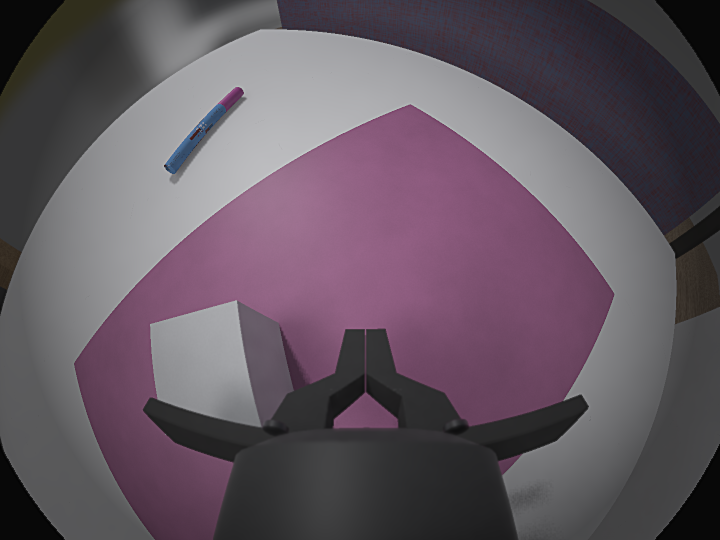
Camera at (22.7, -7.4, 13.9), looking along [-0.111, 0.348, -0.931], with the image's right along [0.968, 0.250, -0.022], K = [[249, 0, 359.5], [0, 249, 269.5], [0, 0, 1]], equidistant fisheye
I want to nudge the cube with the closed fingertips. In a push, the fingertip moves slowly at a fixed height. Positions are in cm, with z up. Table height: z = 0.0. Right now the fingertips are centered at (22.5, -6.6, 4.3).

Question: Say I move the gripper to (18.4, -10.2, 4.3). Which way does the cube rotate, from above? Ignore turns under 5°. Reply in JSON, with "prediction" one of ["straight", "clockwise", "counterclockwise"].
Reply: {"prediction": "clockwise"}

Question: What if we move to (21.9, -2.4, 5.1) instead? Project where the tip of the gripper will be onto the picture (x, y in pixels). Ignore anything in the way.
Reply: (376, 232)

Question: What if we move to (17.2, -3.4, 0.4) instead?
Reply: (293, 270)

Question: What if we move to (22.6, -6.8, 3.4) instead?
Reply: (368, 349)
